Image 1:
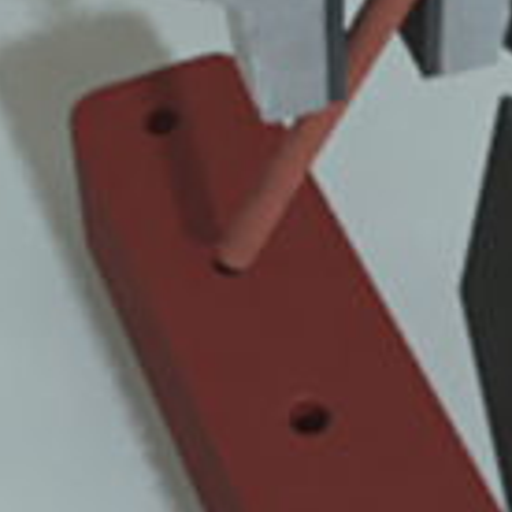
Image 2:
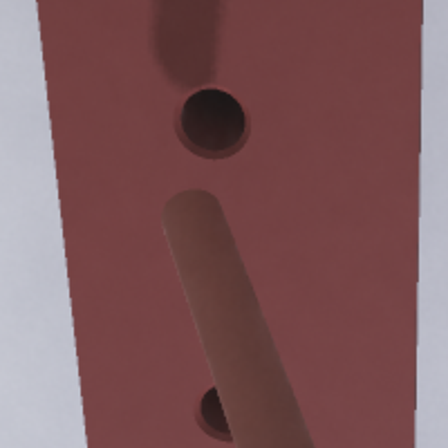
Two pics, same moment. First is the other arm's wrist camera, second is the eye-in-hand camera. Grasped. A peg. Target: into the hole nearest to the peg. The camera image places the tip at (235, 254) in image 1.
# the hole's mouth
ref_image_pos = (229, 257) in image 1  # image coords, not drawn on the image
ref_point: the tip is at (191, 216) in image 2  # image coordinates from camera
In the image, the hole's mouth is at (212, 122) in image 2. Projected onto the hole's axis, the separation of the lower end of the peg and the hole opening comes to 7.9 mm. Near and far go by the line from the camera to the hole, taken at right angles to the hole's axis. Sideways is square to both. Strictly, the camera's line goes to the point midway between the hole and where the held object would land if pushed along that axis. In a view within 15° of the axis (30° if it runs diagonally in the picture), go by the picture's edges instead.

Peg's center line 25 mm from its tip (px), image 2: (259, 403)
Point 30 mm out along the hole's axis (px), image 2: (158, 278)
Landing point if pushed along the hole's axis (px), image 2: (204, 178)
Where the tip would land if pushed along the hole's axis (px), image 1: (236, 286)

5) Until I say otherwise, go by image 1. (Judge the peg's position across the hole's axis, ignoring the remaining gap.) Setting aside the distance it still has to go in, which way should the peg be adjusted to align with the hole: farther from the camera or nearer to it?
Farther

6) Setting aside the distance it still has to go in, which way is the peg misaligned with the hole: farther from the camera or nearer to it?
Nearer

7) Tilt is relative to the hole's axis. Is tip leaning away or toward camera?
away

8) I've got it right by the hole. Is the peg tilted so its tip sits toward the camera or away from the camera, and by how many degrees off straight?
Tip away from the camera, 2.0°

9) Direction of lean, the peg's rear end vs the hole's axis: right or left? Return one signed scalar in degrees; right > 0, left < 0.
19.8

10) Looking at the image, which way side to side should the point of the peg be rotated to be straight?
Right

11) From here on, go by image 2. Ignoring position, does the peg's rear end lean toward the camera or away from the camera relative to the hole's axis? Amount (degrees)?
Away, 2.0°

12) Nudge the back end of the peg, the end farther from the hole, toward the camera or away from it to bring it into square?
Toward the camera
